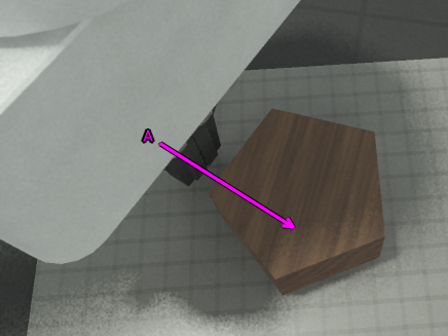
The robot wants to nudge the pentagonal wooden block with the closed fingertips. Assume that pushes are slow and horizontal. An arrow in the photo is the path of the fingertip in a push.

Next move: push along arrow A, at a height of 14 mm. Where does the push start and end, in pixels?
From (160, 143) to (292, 226)

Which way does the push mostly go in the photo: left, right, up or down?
right

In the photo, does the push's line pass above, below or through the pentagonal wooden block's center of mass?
Below it

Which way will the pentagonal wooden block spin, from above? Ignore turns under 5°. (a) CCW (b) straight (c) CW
a
